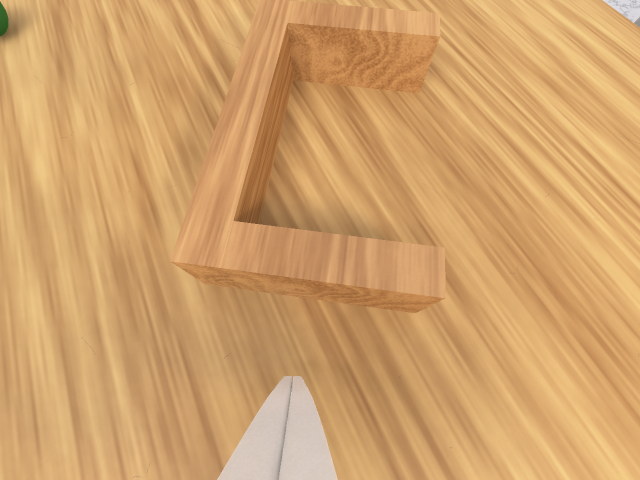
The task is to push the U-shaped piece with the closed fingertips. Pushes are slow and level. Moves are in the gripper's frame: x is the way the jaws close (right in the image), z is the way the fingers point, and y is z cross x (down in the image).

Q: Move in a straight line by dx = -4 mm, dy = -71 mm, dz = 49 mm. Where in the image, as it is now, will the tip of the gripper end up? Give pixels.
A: (290, 181)

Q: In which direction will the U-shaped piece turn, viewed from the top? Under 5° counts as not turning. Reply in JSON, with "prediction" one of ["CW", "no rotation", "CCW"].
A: {"prediction": "no rotation"}

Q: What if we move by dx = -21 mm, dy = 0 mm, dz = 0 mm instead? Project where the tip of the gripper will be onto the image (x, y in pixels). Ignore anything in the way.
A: (234, 382)
